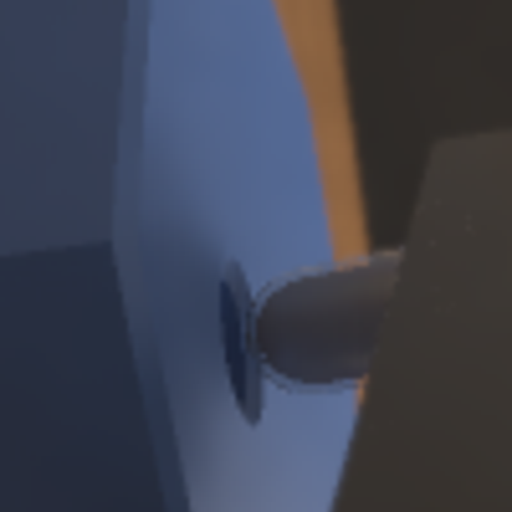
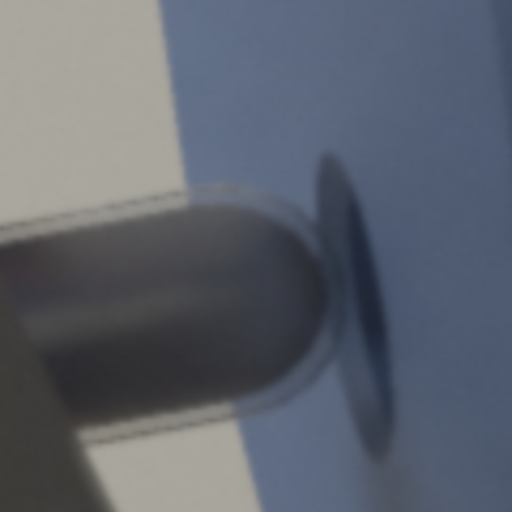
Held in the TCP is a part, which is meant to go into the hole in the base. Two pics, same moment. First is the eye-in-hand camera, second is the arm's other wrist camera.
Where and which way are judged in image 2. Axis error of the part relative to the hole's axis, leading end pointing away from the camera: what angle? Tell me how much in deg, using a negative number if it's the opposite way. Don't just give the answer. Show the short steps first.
Leading end at (340, 278)
10 mm back along its center line: (121, 320)
If it were straight, that would be at (120, 310)
The difference has a component of 0.7 px further from the camera
At about 2.34 px/mm, that's 0.7 / 2.34 = 0.3 mm
Its tail end leans asin(0.3 / 10) = 2° that way, so its leading end points nearer to the camera
Final answer: -2
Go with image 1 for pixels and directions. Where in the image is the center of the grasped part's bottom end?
(249, 342)
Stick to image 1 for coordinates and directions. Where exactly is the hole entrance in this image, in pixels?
(243, 342)
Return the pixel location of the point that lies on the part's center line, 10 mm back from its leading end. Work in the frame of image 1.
(364, 321)
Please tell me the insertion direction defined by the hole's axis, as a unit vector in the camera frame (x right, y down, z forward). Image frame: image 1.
[-0.99, 0.15, 0.05]
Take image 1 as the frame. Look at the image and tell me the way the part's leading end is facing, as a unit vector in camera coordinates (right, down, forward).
[-0.98, 0.20, 0.08]
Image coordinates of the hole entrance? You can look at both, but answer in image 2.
(353, 308)
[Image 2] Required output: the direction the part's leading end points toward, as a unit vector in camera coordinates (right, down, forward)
[0.98, -0.20, -0.07]
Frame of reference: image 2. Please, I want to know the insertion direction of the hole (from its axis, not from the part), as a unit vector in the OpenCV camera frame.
[0.99, -0.15, -0.05]
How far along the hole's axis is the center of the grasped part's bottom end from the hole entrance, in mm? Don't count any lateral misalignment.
0.2 mm
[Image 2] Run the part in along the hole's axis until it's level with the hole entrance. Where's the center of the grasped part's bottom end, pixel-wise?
(345, 278)
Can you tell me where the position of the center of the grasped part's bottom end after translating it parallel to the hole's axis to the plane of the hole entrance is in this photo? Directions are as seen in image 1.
(246, 342)
